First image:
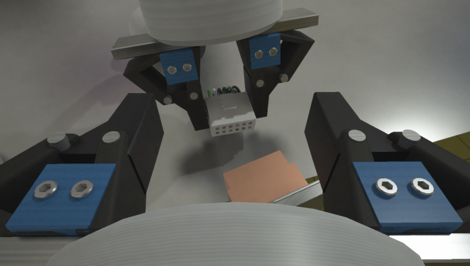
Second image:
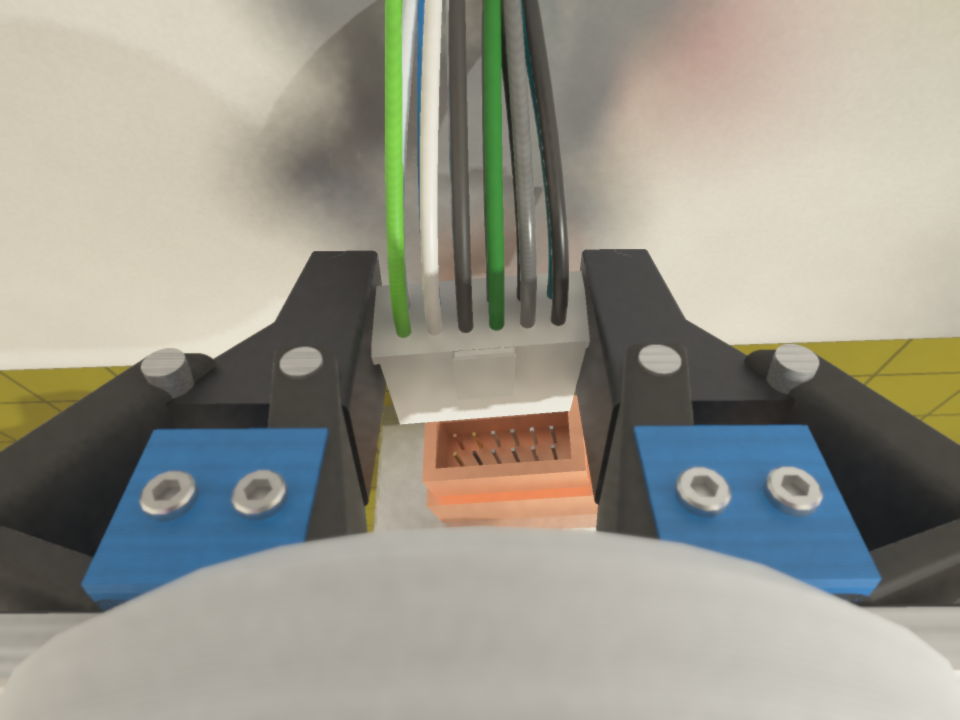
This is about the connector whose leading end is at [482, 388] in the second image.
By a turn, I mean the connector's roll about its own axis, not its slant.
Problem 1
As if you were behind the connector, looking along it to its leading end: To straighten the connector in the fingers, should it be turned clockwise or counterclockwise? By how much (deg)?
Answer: 4.2 degrees clockwise
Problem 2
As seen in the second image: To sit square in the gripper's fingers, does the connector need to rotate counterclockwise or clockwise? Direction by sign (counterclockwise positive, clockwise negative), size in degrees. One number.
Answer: -4.2
